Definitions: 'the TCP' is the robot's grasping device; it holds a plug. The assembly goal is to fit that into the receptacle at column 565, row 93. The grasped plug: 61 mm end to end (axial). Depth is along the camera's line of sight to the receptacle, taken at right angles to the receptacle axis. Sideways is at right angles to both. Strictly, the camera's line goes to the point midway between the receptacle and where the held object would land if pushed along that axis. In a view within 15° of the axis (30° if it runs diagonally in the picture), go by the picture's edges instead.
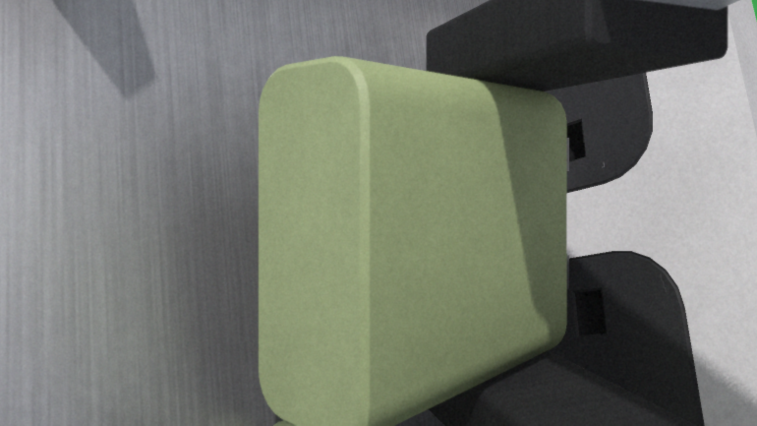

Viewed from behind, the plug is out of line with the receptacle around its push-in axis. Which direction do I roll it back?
Counterclockwise
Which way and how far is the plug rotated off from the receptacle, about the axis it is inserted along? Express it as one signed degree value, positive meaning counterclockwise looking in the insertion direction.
-15°
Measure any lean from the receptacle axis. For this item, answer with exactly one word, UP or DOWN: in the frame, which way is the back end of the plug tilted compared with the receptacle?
DOWN
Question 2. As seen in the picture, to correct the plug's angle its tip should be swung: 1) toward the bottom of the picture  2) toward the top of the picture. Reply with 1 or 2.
1
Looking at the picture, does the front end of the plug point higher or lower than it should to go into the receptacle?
higher
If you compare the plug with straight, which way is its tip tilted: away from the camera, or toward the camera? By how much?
Away from the camera, 10 degrees
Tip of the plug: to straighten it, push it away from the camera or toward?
Toward
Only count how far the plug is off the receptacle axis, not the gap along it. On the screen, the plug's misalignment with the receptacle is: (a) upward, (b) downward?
(b) downward
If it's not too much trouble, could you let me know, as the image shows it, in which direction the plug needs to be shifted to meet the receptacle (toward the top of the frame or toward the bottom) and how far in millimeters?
Toward the top of the frame, 21.4 mm
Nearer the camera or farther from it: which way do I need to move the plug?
Farther from it.
